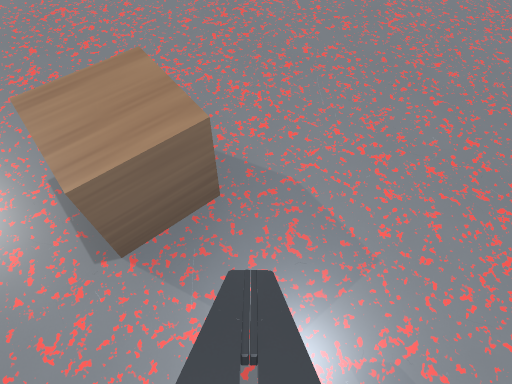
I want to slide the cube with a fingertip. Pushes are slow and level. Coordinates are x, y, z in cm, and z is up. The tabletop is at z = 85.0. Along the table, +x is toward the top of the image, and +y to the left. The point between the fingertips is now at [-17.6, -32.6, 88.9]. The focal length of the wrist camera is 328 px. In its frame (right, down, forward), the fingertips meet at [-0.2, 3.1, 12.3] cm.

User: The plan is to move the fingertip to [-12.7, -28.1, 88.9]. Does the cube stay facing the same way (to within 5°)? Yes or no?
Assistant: Yes

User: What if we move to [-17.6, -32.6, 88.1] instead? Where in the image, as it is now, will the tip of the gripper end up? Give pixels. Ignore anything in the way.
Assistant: [250, 280]

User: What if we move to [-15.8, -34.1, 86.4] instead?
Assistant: [282, 252]

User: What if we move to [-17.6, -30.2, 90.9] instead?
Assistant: [176, 252]

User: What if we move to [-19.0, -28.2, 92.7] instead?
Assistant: [74, 275]

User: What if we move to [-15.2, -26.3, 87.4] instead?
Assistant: [109, 230]
